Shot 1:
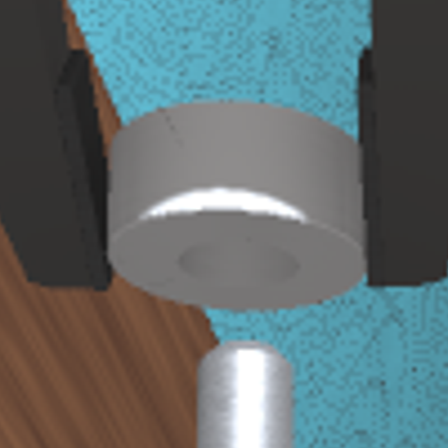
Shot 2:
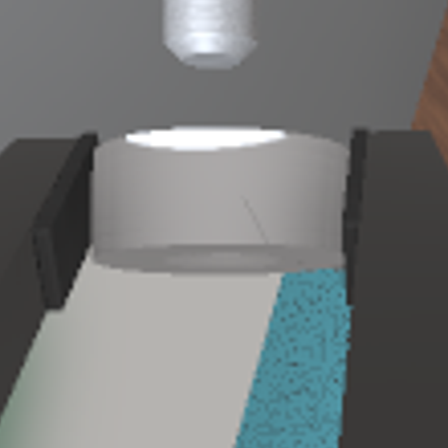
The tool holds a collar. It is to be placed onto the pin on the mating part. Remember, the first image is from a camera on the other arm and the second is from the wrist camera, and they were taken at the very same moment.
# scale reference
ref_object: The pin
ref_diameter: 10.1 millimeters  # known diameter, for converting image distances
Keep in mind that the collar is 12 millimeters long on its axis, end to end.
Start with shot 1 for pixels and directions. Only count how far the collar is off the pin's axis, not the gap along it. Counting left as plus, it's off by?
1 mm
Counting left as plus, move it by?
-1 mm
